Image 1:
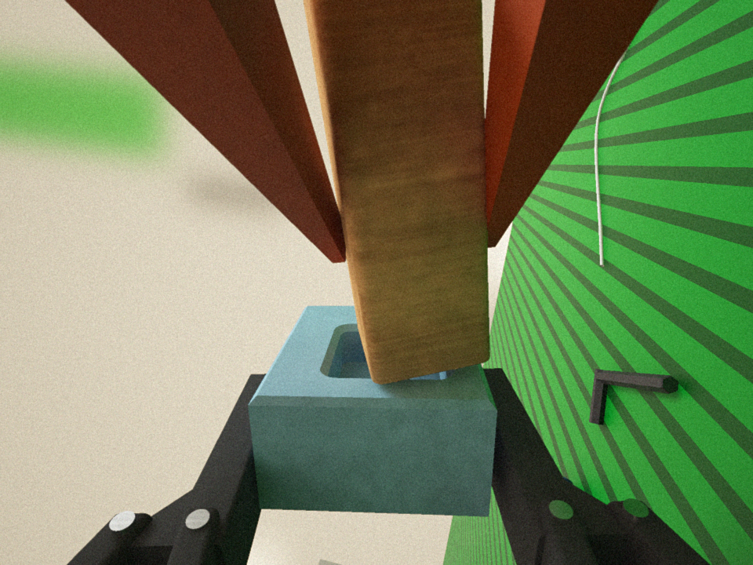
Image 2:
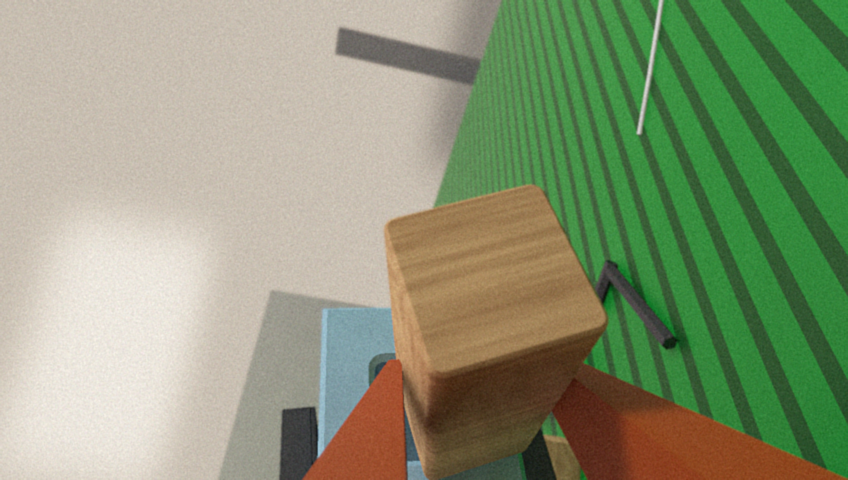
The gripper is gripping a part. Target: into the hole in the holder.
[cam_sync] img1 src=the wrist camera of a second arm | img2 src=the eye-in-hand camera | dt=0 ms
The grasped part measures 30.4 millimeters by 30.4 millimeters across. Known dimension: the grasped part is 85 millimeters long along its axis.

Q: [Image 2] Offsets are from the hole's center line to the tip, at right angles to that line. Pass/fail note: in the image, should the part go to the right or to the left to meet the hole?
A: To the left

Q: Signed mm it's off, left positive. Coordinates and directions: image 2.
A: -9.7 mm

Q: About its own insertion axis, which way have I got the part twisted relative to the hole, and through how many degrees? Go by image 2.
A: Counterclockwise, through 13 degrees.

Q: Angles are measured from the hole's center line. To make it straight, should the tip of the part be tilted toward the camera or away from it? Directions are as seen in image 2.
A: The tip should be tilted 10° toward the camera.

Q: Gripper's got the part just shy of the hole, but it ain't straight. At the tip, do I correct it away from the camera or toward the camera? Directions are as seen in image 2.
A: Toward

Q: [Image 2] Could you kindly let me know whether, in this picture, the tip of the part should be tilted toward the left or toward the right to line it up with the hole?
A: The tip should be tilted toward the left.

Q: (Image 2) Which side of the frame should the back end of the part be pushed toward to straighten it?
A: Right

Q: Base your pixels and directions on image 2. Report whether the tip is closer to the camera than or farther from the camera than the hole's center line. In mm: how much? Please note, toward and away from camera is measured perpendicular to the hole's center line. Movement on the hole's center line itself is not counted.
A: 1.4 mm closer

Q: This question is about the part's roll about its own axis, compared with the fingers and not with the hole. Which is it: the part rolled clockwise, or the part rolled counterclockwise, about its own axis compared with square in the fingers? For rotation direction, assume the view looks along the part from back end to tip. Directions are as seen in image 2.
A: counterclockwise

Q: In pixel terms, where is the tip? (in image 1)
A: (418, 342)

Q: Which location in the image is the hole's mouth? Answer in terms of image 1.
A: (388, 347)

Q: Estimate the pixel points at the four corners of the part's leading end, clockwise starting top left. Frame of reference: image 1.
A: (360, 327), (452, 308), (489, 361), (376, 385)

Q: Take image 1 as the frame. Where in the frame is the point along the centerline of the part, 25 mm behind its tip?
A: (410, 259)

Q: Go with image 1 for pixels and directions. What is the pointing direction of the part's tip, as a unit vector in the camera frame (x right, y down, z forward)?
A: [0.13, 0.90, 0.43]

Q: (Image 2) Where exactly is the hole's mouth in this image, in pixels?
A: (429, 404)

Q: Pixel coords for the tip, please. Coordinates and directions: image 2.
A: (461, 413)

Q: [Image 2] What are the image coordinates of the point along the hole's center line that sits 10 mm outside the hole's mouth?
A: (432, 389)

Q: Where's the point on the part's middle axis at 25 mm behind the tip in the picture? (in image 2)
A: (467, 385)

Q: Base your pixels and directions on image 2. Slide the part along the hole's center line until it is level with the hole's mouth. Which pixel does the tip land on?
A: (459, 419)

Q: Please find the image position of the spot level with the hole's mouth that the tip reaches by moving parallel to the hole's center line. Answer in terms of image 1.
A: (418, 355)

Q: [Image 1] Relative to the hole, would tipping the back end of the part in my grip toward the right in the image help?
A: Yes

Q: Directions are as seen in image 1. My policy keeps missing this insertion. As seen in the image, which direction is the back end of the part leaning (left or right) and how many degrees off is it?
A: Left, 6 degrees
